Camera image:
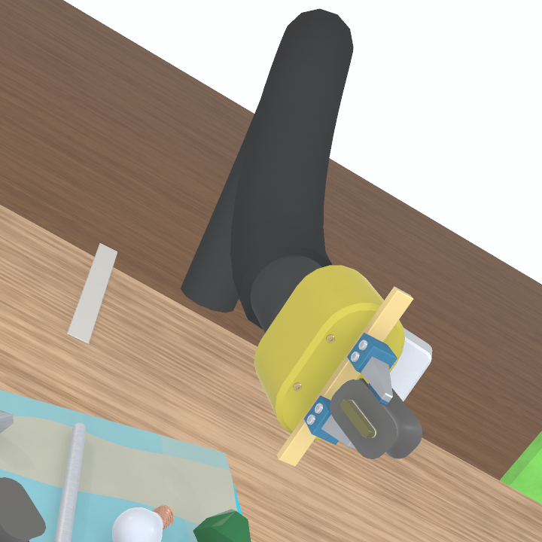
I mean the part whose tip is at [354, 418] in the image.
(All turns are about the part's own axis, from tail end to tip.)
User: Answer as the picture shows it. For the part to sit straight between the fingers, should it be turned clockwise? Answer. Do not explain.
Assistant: No
